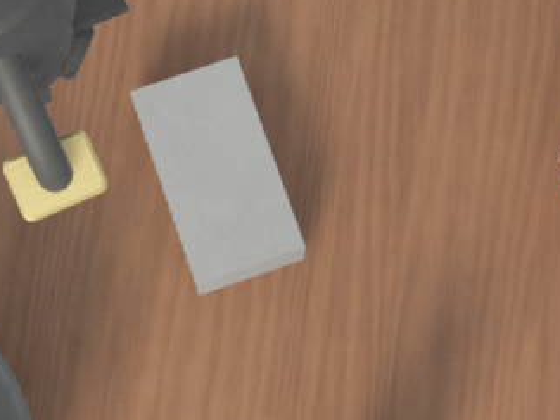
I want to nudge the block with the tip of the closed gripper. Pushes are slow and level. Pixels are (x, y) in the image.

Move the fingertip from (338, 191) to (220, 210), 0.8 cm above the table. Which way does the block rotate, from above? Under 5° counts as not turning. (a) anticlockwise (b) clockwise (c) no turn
b
